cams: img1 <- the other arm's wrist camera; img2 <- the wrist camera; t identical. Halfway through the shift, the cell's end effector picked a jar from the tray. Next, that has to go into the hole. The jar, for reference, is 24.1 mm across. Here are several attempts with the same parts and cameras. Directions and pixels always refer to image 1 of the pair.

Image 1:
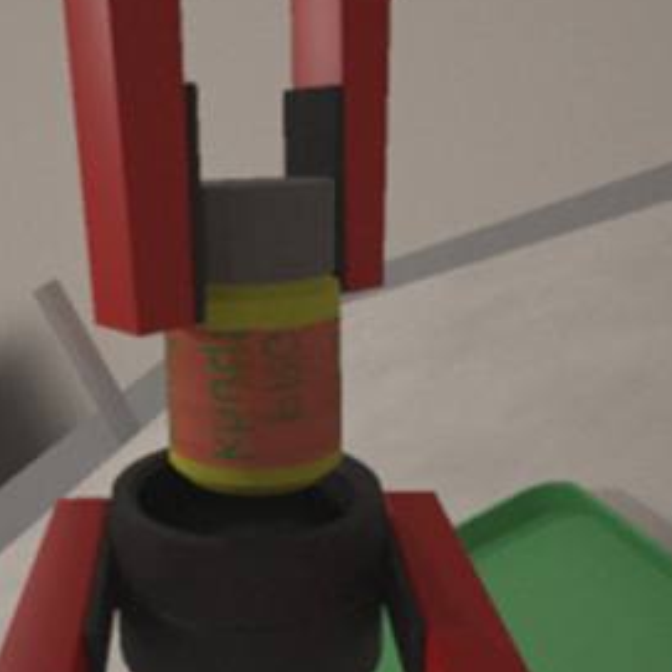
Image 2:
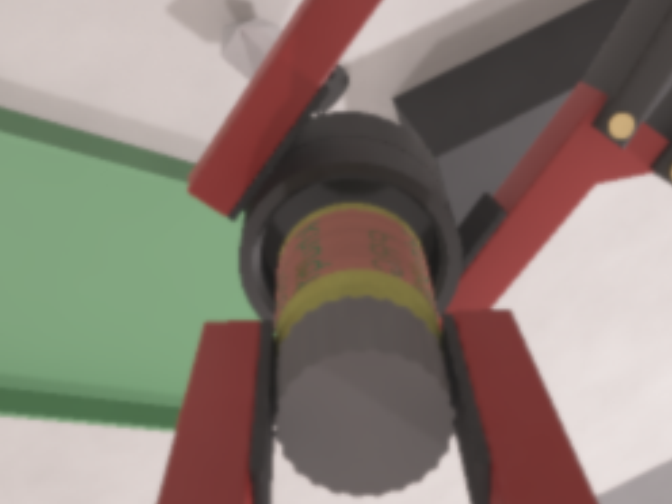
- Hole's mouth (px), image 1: [244, 483]
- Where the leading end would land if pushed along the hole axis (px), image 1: [256, 488]
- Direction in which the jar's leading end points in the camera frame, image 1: [0.04, 0.99, 0.15]

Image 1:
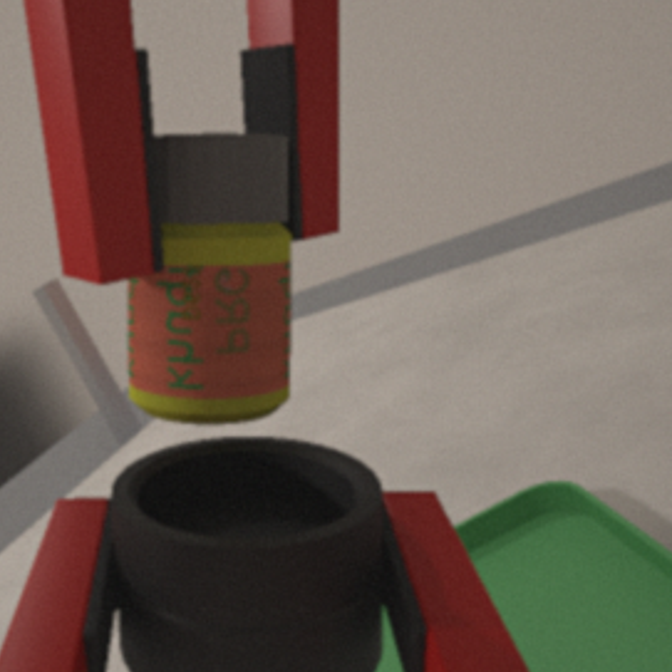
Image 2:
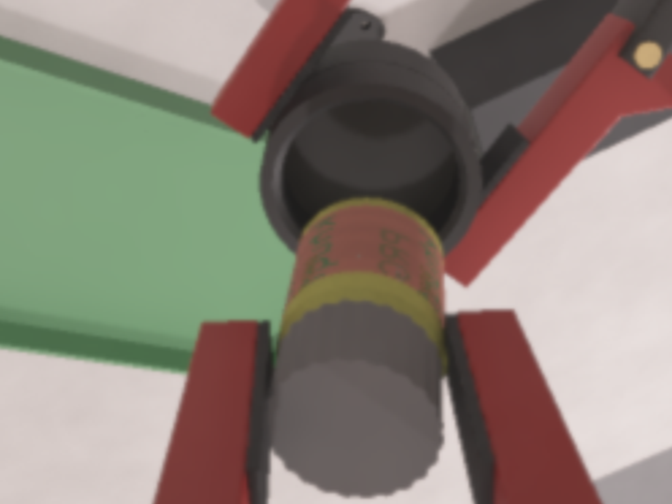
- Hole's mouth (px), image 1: [244, 483]
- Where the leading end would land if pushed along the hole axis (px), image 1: [211, 467]
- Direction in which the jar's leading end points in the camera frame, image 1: [0.01, 1.00, 0.09]

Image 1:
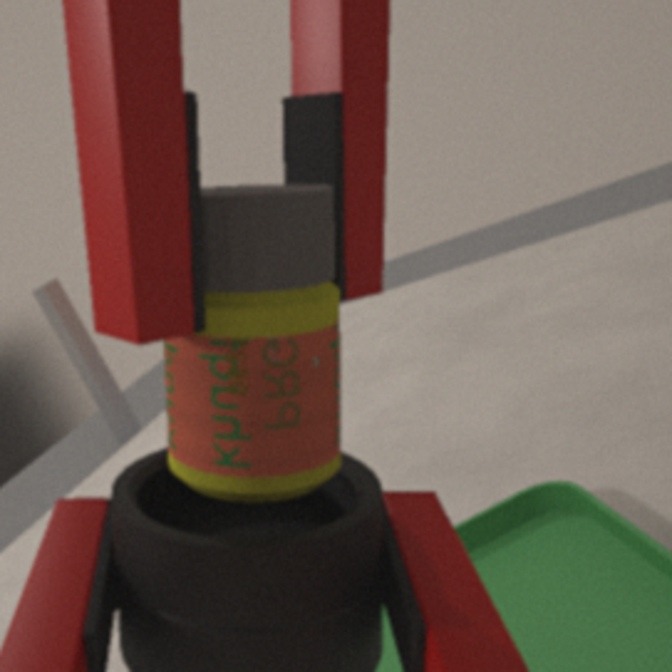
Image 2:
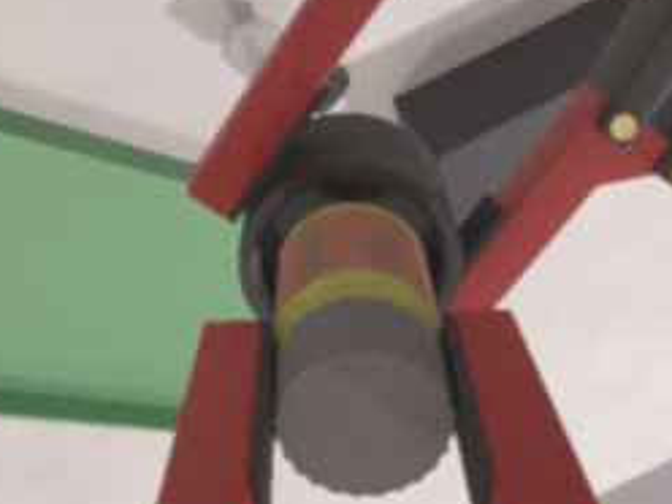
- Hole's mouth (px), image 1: [244, 483]
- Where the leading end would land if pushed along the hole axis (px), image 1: [255, 488]
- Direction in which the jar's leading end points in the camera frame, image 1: [0.04, 0.99, 0.15]

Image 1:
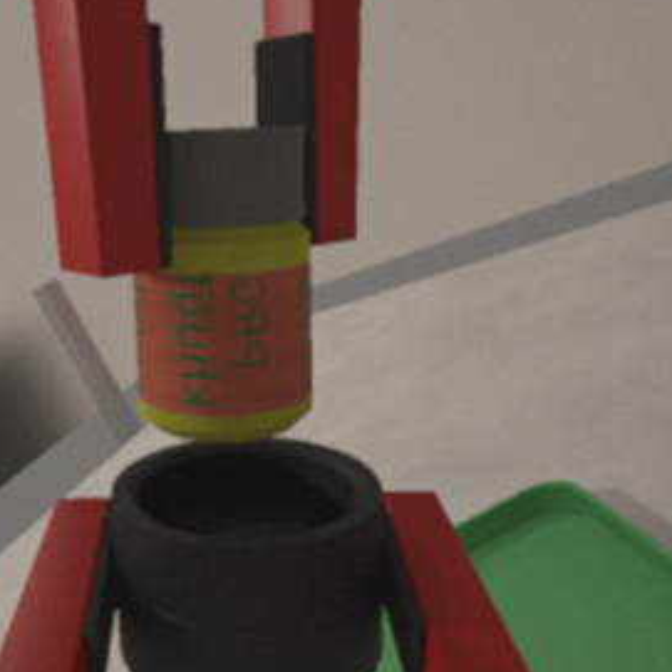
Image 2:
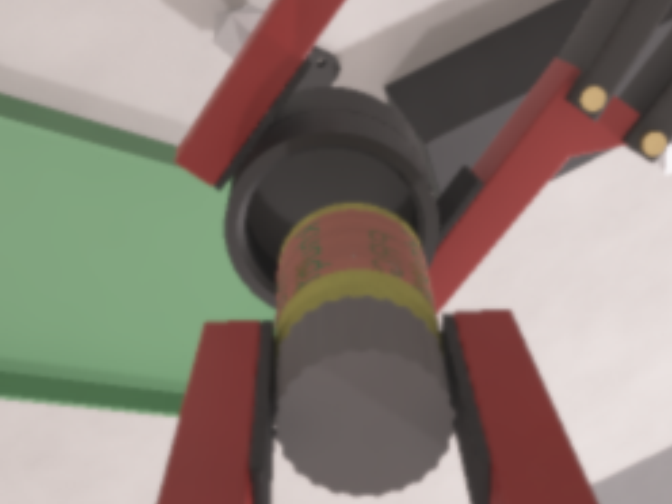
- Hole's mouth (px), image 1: [244, 483]
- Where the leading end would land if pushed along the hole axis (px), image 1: [228, 489]
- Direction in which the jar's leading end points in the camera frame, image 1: [0.04, 0.99, 0.15]
